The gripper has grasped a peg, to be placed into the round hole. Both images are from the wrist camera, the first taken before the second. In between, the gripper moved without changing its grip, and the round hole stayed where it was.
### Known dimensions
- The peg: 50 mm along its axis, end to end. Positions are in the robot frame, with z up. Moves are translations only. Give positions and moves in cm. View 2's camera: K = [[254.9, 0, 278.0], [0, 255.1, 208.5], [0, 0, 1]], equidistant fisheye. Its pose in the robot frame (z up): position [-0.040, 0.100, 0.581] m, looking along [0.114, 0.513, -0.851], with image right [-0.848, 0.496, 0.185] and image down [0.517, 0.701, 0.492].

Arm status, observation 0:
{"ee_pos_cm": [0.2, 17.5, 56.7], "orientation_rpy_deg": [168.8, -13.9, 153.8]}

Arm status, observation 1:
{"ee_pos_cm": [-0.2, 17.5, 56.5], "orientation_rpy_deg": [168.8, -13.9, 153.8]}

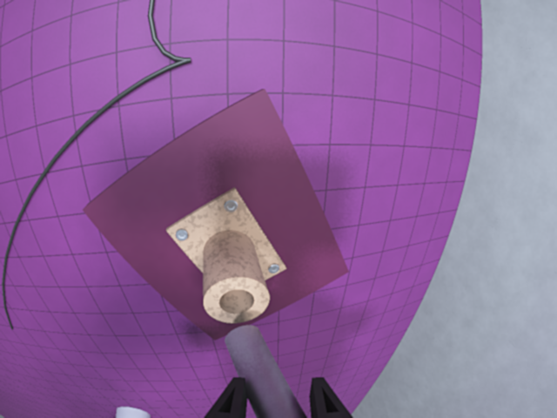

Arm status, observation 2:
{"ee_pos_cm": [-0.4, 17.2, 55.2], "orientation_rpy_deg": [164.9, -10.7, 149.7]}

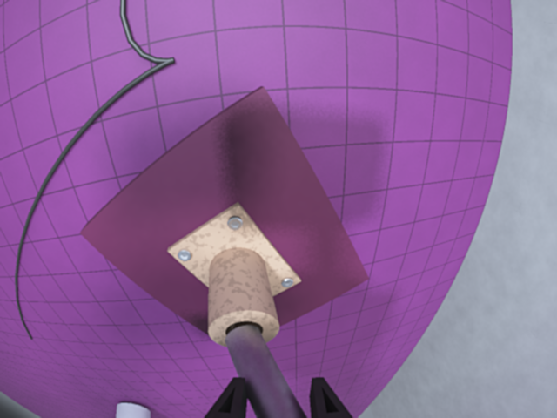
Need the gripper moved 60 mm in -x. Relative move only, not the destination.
[-6.0, 0.0, 0.0]
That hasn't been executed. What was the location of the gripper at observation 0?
[0.2, 17.5, 56.7]
